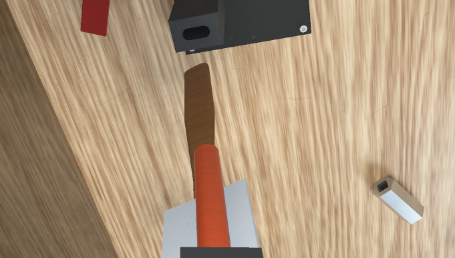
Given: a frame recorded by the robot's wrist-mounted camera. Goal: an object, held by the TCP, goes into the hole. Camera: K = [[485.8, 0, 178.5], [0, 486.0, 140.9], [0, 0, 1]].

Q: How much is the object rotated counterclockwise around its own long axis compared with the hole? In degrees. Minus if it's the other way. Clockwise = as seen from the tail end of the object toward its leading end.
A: 15

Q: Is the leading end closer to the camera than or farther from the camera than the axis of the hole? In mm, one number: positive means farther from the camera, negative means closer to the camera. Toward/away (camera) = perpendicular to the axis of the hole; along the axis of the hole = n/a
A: 9.0

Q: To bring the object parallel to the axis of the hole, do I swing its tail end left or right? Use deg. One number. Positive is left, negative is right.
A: 4

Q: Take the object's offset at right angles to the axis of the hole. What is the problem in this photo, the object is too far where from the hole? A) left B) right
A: B

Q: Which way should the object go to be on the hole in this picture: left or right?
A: left

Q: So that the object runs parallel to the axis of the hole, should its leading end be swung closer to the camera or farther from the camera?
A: Closer

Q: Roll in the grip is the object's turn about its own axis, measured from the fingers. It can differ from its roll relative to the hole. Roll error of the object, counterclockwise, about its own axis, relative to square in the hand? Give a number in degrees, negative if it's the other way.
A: 27

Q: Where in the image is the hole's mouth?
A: (196, 33)

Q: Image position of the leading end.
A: (196, 68)

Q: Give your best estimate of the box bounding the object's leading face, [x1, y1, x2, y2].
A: [189, 63, 203, 73]

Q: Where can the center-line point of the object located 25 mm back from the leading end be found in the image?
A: (197, 85)

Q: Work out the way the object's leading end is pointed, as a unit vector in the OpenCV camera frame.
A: [0.01, -0.49, 0.87]

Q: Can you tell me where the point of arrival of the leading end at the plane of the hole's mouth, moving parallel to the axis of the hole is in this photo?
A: (199, 47)
